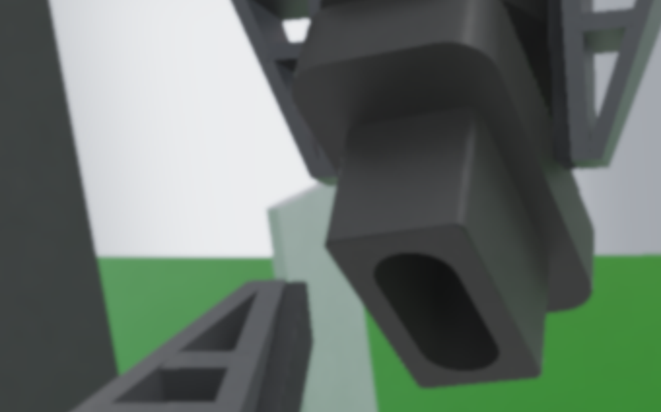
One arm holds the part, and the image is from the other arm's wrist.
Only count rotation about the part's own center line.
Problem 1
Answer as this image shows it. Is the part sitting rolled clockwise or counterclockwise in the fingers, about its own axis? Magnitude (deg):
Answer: 7° counterclockwise

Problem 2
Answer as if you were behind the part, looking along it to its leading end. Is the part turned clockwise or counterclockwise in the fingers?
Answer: Clockwise
